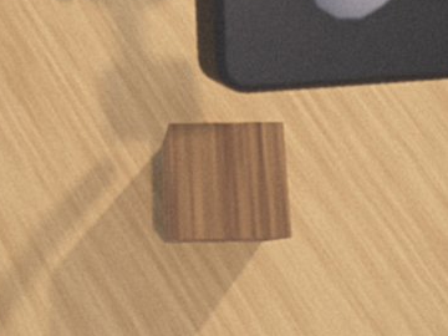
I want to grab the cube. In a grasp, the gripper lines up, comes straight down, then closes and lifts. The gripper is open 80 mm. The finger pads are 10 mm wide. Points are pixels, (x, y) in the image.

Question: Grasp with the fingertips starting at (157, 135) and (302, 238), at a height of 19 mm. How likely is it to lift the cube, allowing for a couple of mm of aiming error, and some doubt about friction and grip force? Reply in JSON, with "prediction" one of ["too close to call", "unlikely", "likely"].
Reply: {"prediction": "likely"}
